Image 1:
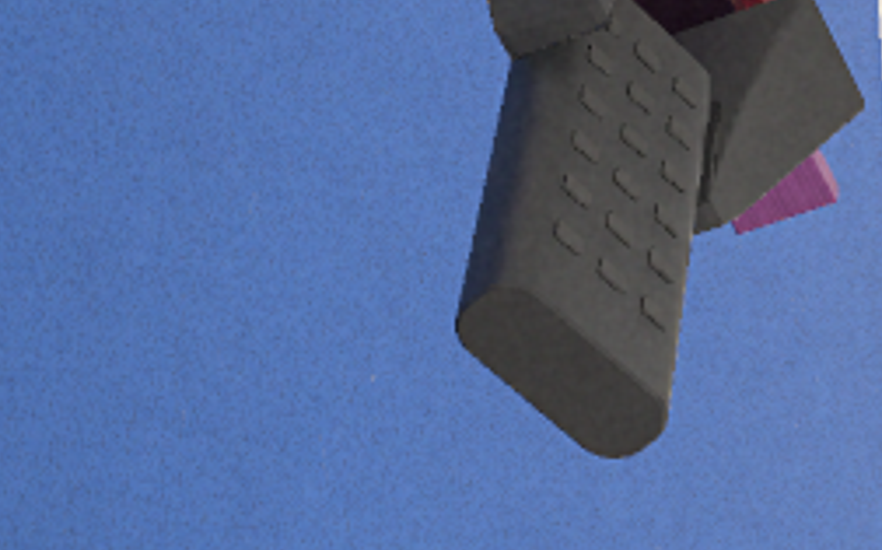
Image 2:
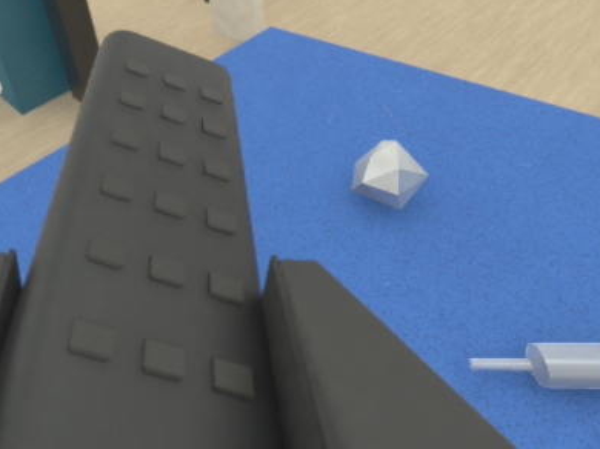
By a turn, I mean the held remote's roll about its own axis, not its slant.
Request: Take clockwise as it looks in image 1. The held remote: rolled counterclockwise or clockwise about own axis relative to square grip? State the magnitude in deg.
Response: counterclockwise, 20 degrees
